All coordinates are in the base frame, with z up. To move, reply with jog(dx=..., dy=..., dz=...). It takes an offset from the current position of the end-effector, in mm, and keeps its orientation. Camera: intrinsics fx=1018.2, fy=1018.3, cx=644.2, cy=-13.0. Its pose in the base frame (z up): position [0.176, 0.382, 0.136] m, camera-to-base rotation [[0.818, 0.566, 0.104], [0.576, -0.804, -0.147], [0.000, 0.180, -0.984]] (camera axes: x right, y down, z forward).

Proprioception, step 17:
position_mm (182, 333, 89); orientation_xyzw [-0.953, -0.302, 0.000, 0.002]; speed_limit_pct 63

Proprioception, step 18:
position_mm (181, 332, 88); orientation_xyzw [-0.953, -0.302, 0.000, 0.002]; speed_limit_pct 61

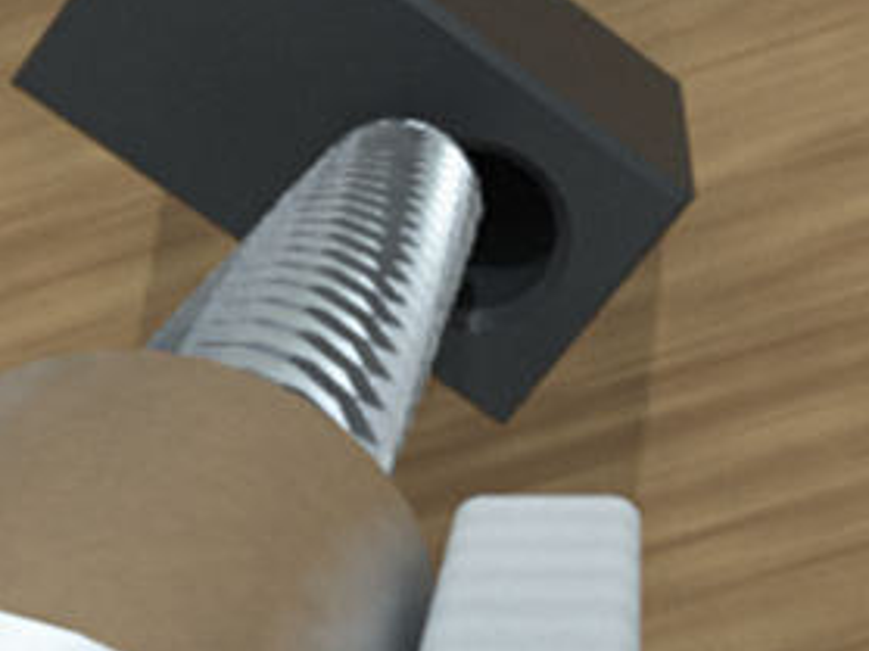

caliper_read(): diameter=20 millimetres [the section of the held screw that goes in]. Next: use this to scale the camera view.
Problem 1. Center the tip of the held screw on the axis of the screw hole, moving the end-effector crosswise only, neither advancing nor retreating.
jog(dx=10, dy=0, dz=0)
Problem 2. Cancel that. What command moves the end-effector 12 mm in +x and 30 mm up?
jog(dx=12, dy=0, dz=30)
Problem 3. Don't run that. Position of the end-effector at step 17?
(182, 333, 89)
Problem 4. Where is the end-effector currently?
(181, 332, 88)
